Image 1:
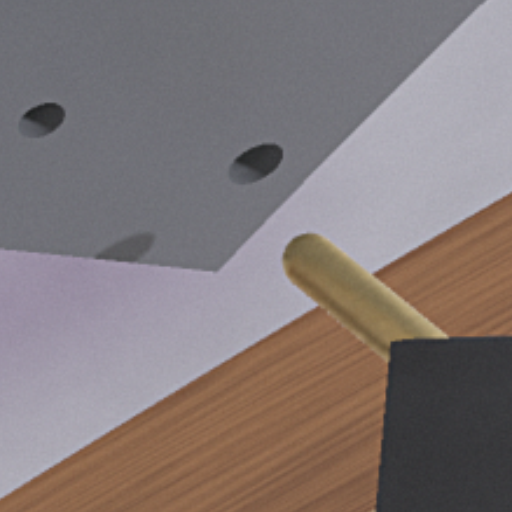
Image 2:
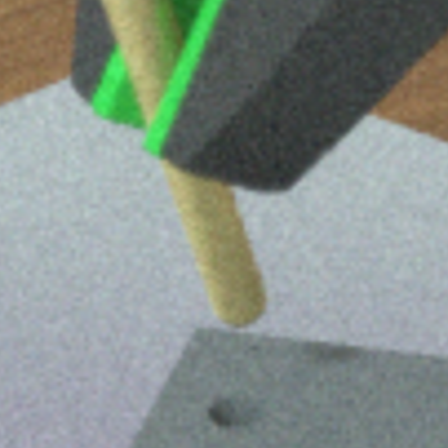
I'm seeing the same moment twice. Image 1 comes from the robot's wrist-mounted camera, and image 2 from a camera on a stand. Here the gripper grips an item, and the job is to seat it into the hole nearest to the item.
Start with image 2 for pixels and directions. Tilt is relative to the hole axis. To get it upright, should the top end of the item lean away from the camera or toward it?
away

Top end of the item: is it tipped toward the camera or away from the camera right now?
toward

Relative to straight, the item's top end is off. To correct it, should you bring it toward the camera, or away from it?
away

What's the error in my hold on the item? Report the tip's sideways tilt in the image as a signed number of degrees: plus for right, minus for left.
15°

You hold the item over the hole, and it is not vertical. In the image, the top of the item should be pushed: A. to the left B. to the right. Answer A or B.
B

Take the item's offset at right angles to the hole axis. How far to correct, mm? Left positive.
0.8 mm
